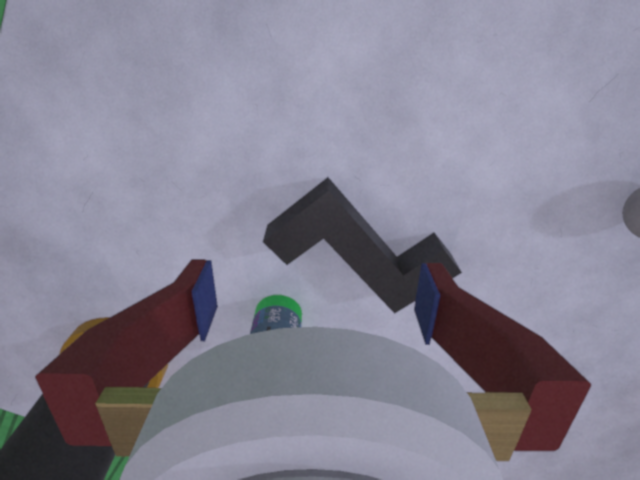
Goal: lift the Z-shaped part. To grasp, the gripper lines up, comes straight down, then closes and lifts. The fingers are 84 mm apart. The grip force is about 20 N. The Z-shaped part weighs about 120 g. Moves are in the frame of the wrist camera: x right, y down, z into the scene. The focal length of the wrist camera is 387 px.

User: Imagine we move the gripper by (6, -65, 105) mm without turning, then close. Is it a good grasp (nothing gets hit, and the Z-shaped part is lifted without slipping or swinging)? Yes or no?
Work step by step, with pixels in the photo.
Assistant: Open fingertips: (264, 171) and (386, 174)
Their height above the table: 10 mm
Way in: clear.
The fingers overlap it by 17 mm from their tips.
They only catch its edge, so the first finger pushes it aside.
Answer: No

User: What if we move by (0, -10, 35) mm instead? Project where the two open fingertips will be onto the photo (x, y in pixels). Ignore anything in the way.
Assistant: (234, 256) and (399, 259)
